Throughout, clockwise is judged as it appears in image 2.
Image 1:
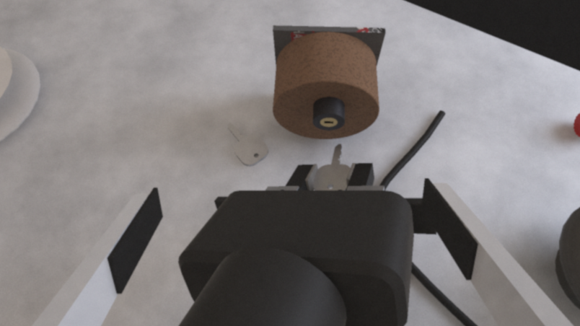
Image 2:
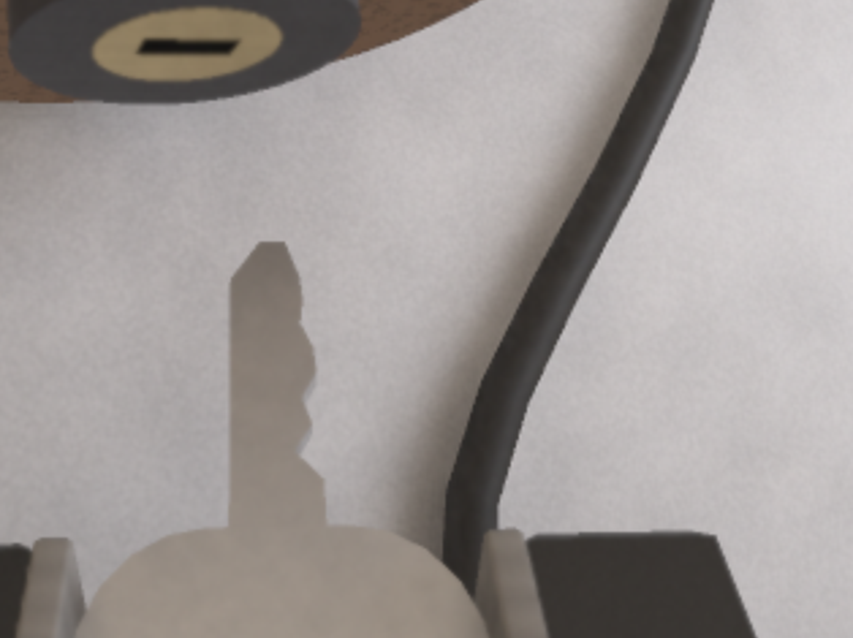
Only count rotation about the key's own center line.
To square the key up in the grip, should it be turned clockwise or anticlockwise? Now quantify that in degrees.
0°
